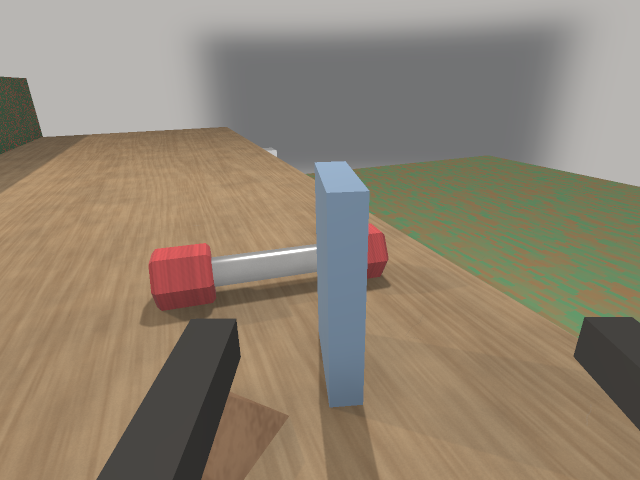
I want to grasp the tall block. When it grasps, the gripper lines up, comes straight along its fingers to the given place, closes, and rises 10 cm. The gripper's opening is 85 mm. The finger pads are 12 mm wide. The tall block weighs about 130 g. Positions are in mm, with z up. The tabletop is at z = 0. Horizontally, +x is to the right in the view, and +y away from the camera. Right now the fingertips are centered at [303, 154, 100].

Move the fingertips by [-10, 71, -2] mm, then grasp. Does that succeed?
No.
